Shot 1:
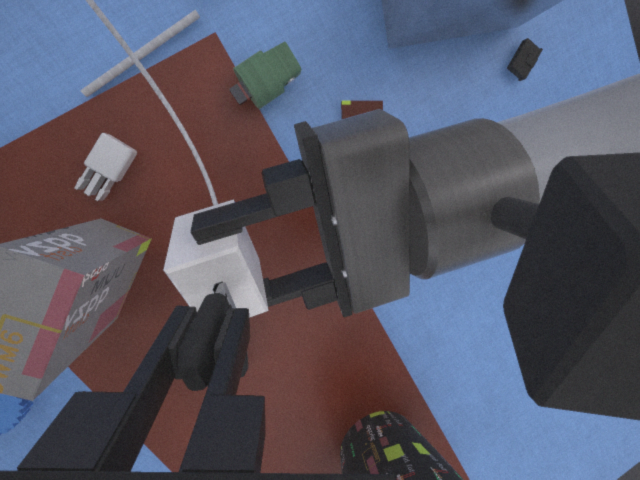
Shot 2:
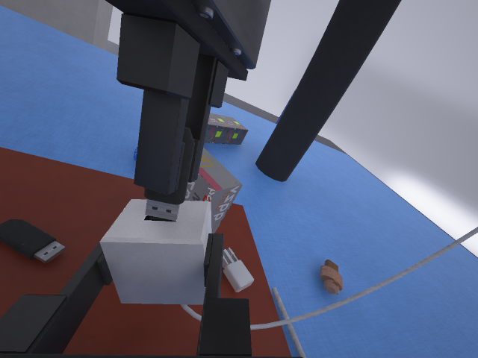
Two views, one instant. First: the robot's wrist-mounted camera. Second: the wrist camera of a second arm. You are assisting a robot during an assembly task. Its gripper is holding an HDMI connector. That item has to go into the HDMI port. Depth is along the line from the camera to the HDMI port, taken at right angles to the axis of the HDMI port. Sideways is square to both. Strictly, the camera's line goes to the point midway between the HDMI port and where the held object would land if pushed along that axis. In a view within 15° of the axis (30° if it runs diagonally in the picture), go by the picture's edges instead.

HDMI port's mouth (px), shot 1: x=222, y=295
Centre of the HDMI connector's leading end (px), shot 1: x=226, y=295
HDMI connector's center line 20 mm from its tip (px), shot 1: x=212, y=328
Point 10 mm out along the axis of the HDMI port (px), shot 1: x=222, y=311
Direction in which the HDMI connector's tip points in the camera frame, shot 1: [-0.02, -0.45, 0.89]
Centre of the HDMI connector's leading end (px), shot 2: x=162, y=215
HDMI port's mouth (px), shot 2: x=161, y=217
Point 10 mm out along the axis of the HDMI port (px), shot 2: x=158, y=199
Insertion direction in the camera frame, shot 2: [-0.04, 0.88, 0.48]
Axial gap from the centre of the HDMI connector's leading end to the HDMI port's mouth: 2 mm
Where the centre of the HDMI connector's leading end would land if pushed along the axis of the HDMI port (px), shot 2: x=162, y=220
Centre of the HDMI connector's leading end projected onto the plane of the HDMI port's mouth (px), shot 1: x=226, y=291
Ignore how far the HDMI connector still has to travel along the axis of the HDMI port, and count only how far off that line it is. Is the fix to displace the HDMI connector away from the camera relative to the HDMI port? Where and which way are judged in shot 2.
Yes
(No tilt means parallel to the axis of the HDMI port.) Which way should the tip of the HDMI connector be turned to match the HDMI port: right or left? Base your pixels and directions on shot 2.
Right
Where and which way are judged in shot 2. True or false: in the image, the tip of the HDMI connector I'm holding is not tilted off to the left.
False
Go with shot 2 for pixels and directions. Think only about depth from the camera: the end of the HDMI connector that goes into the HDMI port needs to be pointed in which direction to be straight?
Away from the camera
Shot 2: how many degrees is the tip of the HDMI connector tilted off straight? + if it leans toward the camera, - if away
+8°
